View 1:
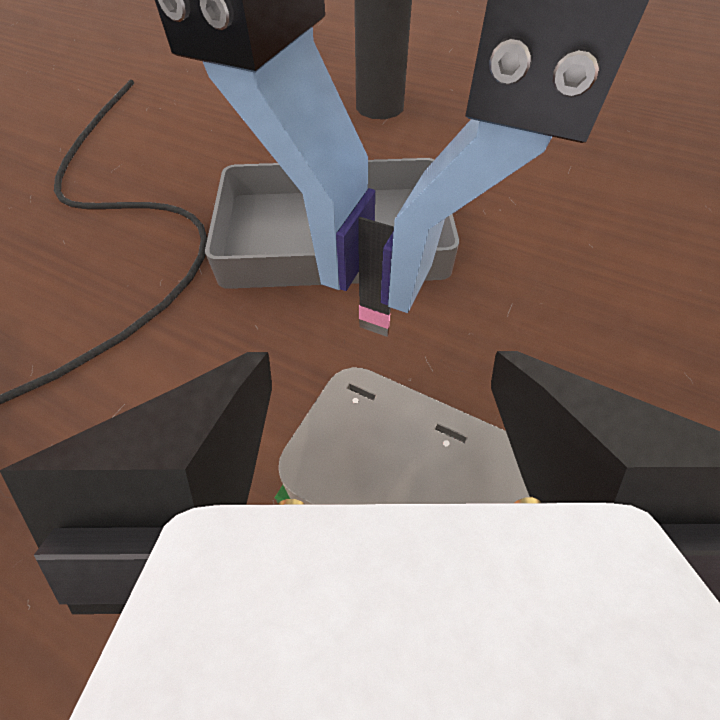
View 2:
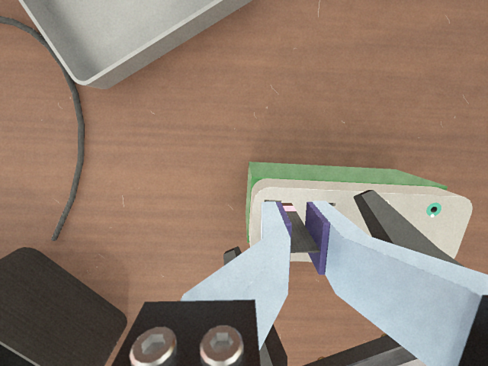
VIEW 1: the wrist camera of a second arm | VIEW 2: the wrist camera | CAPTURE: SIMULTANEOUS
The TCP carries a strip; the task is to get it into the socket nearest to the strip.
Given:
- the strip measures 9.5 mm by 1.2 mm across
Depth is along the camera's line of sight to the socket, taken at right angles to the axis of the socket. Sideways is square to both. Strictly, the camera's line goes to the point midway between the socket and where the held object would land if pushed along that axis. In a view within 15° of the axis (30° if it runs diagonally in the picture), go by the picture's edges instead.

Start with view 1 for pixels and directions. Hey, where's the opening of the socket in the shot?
[361, 391]
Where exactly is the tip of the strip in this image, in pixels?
[373, 330]
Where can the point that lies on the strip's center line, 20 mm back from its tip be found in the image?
[375, 286]
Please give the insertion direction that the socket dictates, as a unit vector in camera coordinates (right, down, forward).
[0.01, 0.55, 0.83]
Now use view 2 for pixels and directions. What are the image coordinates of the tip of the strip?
[281, 203]
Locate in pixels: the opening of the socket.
[273, 202]
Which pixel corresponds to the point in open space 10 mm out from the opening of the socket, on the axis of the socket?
[275, 208]
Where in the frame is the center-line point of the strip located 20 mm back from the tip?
[290, 222]
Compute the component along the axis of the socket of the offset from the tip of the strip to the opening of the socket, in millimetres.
25.3
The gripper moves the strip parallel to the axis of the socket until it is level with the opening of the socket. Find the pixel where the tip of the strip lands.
[274, 188]
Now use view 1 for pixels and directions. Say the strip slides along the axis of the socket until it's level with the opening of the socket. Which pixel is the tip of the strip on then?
[372, 373]
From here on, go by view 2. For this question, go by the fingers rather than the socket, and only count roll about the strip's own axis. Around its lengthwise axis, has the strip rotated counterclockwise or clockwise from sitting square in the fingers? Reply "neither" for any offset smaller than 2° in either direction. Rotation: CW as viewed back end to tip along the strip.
neither
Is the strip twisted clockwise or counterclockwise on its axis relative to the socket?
Counterclockwise
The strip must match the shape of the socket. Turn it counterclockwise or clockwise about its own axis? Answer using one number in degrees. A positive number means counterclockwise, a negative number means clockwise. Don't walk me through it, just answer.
-4
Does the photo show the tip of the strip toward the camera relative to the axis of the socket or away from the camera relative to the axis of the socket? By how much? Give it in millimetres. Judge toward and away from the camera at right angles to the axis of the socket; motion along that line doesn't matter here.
7.7 mm toward
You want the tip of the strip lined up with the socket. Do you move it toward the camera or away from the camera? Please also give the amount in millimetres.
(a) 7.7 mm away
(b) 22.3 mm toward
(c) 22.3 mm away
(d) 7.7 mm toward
a
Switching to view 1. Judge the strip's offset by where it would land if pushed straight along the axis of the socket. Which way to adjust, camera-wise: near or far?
Near.
